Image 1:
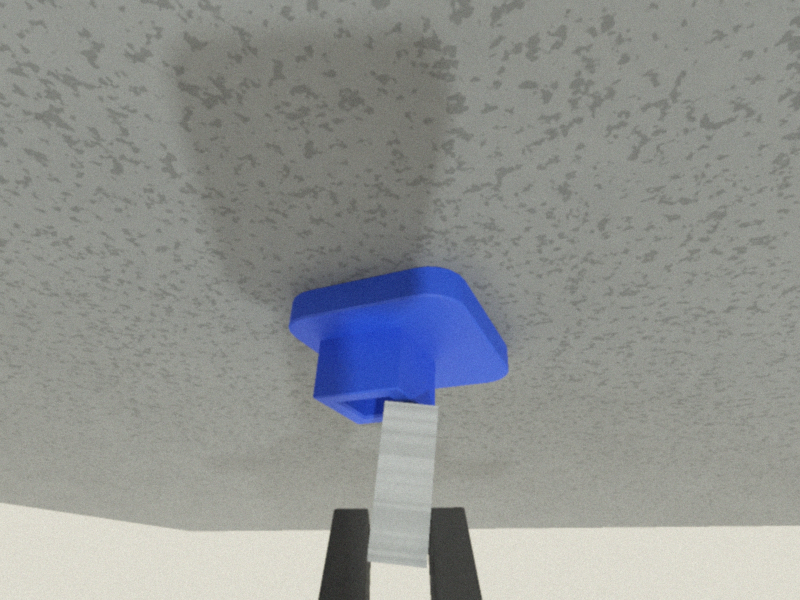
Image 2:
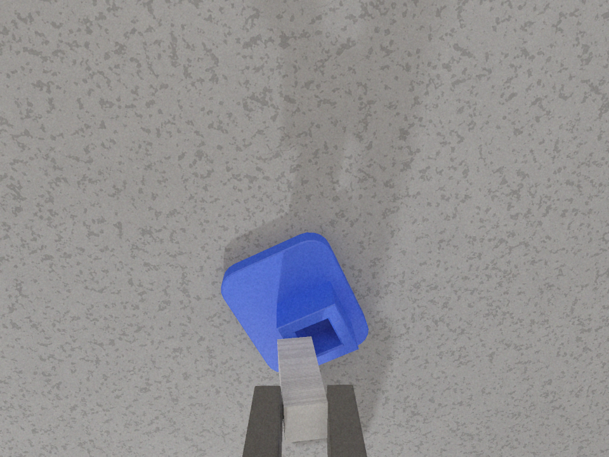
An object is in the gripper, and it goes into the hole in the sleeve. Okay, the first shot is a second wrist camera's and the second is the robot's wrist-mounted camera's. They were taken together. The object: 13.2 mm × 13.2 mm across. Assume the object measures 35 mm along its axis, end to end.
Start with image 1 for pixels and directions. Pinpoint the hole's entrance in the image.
(375, 408)

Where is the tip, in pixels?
(411, 409)

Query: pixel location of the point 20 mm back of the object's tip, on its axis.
(403, 491)

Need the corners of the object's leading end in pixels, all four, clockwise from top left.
(384, 400), (438, 406), (435, 416), (386, 411)

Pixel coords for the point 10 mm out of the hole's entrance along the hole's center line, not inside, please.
(373, 446)

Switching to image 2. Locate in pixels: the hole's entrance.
(318, 339)

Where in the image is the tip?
(294, 352)

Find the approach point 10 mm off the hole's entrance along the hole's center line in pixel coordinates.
(321, 357)

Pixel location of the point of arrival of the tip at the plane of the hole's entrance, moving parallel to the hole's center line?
(294, 350)

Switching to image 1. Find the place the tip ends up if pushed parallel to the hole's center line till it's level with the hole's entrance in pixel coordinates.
(411, 404)

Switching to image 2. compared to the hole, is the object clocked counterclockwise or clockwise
clockwise

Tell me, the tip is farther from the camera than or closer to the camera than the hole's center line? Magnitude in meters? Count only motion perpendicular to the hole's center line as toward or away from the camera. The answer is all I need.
0.0040 m farther

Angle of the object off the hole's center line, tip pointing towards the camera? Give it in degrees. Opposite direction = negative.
-6

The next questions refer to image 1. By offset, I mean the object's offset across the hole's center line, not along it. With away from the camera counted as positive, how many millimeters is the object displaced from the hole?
-5.0 mm

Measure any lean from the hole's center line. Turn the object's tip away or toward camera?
away

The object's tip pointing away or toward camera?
toward
